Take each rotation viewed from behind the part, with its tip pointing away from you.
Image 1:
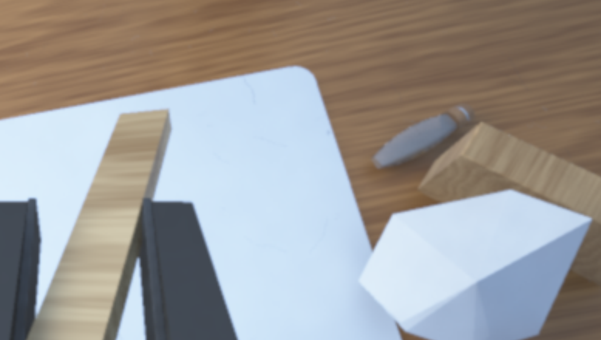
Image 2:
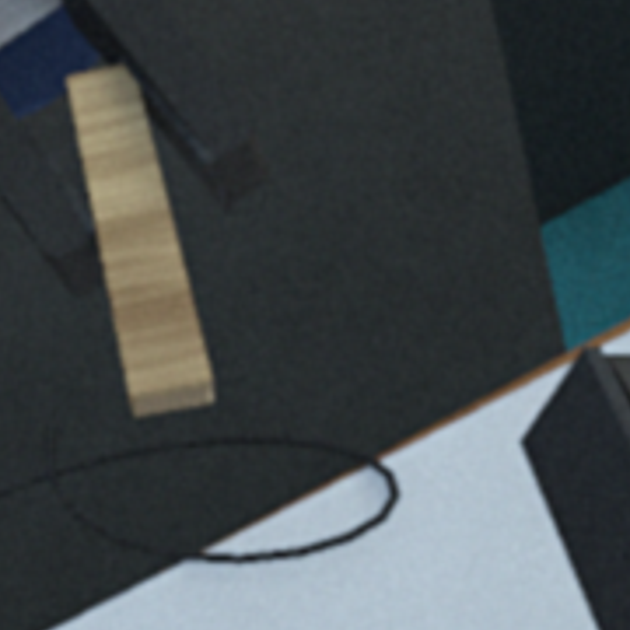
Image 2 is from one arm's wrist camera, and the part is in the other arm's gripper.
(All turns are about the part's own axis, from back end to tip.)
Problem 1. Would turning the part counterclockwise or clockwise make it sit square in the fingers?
clockwise
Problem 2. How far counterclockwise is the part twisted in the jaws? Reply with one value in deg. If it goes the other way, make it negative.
15
